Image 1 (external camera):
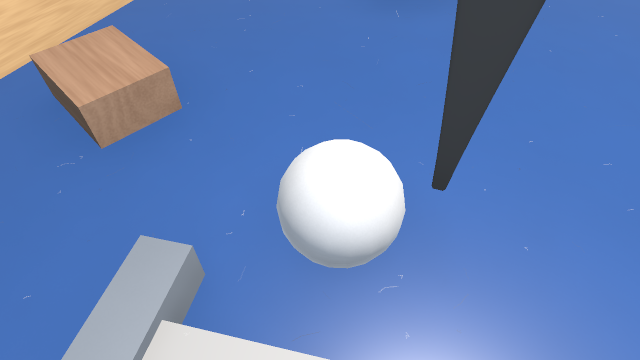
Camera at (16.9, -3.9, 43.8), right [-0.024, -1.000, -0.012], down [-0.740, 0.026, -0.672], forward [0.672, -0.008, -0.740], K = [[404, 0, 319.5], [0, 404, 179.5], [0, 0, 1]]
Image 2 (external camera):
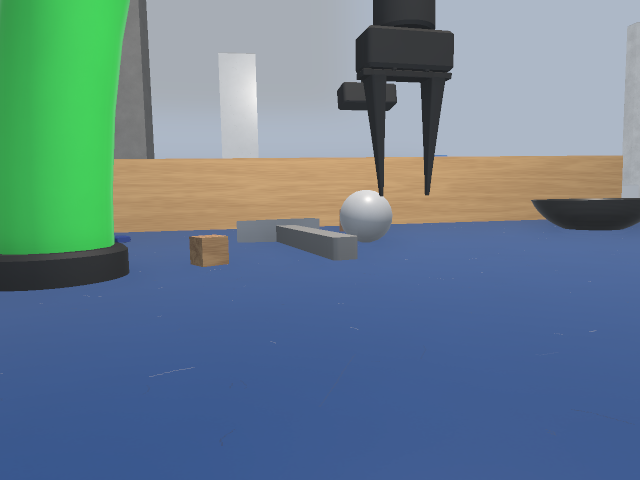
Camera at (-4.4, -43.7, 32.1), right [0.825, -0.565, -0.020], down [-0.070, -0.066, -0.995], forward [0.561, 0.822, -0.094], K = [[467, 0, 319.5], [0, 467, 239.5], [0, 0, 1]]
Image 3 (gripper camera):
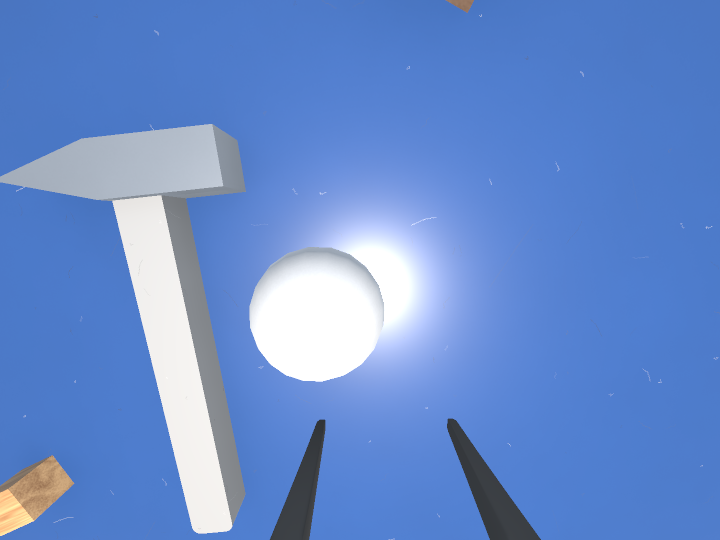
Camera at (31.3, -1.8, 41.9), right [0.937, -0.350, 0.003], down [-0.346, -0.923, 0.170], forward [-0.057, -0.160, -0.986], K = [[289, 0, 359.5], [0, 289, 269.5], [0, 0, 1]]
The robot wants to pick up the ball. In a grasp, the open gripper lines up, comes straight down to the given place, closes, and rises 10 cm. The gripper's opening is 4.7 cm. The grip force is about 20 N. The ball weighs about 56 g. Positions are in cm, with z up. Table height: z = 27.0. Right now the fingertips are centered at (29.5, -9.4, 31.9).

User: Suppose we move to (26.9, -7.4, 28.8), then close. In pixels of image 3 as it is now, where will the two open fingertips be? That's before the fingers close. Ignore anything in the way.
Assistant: (267, 361) and (364, 360)

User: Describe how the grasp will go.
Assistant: A finger catches its edge, and pushes it aside.
